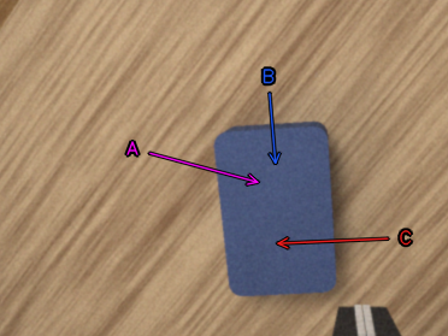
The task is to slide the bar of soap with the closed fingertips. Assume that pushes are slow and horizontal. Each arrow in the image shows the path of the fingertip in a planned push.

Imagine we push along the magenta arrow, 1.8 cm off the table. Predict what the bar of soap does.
It slides, and turns clockwise by about 15° (seen from above).
